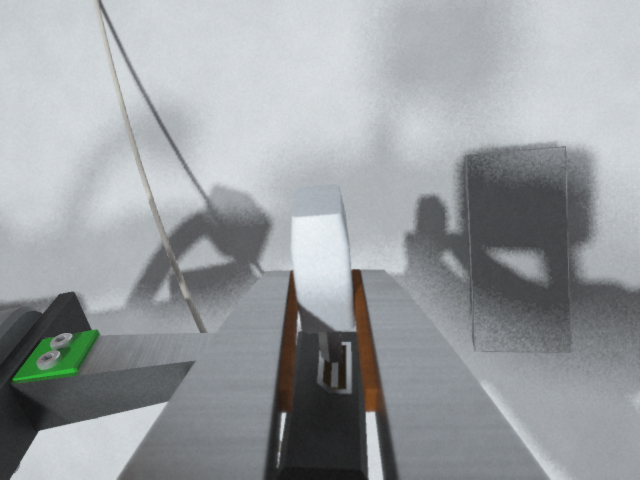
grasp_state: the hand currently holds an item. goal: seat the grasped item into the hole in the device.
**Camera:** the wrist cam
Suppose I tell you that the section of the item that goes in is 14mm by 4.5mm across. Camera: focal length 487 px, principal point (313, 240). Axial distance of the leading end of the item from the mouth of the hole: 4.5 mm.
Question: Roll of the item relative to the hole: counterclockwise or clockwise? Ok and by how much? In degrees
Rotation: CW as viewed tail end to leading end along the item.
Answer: 3 degrees counterclockwise
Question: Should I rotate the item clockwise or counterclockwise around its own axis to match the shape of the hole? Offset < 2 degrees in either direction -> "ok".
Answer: clockwise
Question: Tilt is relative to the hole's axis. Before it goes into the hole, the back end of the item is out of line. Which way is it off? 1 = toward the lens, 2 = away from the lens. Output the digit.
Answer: 1
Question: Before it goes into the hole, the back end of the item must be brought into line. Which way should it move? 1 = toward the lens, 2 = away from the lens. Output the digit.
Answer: 2
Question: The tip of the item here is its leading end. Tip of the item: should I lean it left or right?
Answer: Left.
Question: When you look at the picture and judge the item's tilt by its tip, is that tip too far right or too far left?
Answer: The tip is too far right.
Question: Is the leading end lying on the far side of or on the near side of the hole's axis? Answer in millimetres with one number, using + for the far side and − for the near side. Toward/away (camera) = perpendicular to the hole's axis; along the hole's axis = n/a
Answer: 2
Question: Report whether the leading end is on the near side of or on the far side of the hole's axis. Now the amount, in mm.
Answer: 2 mm to the far side
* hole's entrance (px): (334, 365)
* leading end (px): (331, 341)
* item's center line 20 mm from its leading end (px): (323, 261)
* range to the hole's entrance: 10.8 cm
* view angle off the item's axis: 51 degrees
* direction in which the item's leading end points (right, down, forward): [0.10, 0.89, 0.45]
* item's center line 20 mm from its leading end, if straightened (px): (330, 259)
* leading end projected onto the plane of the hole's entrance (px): (331, 358)
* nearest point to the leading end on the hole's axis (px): (334, 349)
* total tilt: 5 degrees
